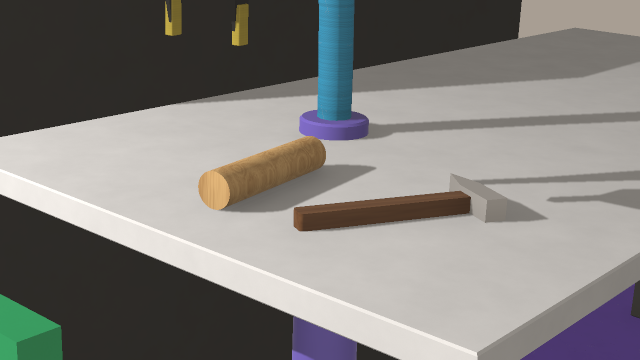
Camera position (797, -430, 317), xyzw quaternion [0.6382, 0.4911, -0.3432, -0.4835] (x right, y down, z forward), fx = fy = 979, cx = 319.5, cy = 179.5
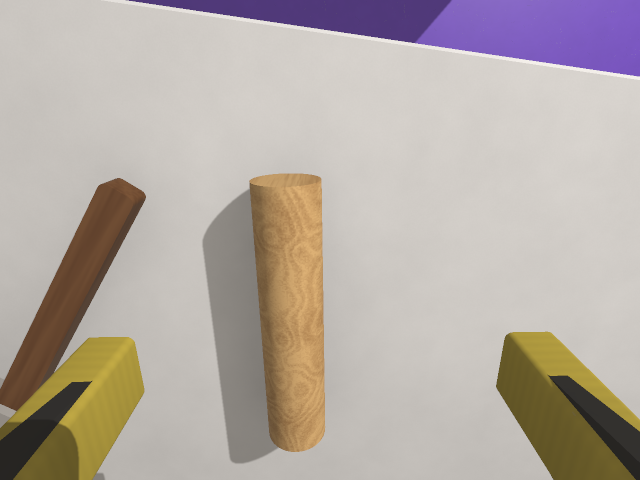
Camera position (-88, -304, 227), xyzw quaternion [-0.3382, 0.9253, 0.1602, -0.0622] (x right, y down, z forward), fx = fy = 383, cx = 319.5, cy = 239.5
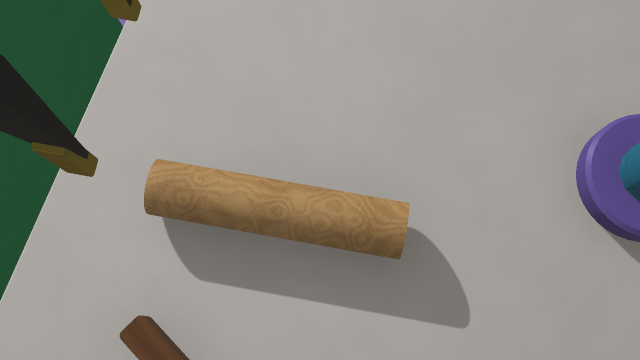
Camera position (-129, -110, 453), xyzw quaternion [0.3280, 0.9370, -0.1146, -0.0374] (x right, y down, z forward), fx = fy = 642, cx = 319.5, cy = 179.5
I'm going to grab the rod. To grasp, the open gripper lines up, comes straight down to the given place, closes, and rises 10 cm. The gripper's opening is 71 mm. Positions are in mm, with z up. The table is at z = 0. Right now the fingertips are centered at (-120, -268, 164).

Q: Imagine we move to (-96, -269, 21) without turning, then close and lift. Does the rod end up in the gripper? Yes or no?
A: No
